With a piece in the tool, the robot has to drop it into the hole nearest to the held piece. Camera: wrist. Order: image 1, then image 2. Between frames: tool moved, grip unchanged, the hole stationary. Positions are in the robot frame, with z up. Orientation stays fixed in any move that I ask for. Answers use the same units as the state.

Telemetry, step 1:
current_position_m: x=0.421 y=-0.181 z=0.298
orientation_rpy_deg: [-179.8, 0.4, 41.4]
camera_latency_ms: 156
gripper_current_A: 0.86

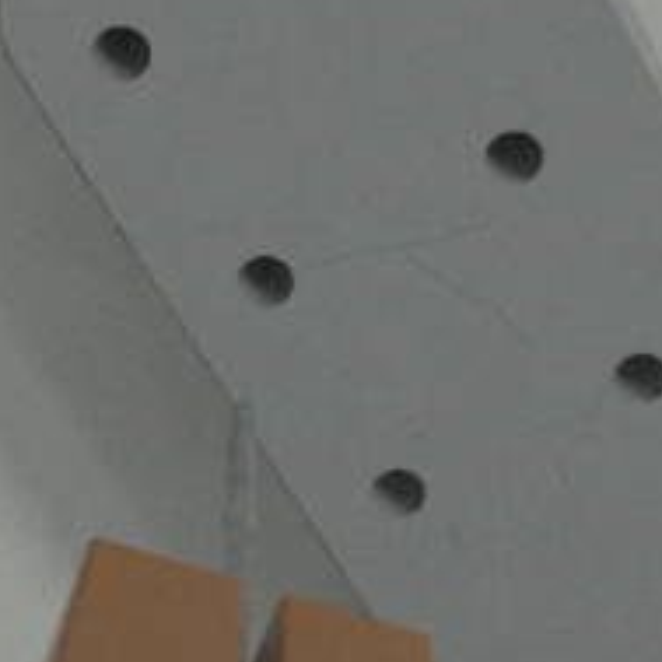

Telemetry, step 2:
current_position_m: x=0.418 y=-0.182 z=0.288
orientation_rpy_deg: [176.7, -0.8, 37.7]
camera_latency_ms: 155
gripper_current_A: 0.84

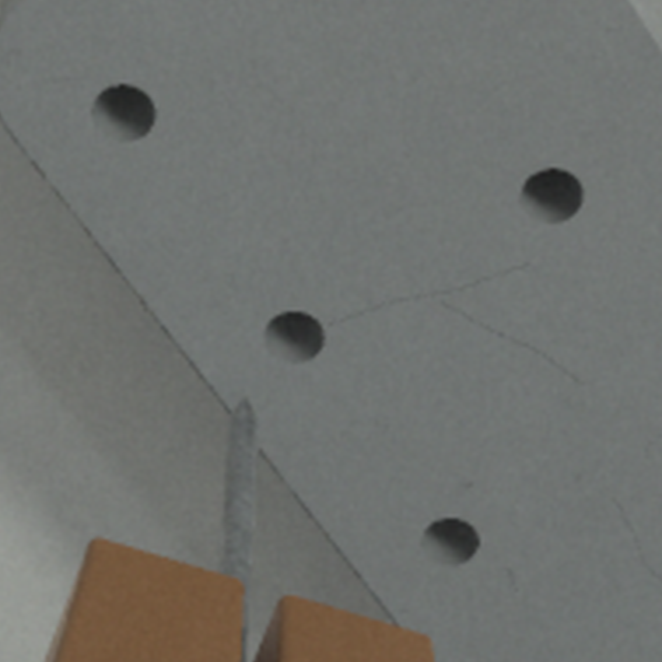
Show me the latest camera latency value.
155 ms
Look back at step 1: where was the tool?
x=0.421 y=-0.181 z=0.298
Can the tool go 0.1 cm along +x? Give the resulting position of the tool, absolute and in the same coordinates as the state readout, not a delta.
x=0.419 y=-0.182 z=0.288
